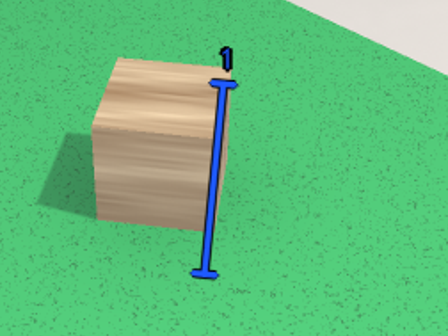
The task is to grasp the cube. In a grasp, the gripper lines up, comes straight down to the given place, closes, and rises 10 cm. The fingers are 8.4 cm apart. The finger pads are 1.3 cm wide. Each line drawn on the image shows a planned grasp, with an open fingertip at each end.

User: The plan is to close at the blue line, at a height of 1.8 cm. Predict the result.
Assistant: It's held firmly, and lifts cleanly.
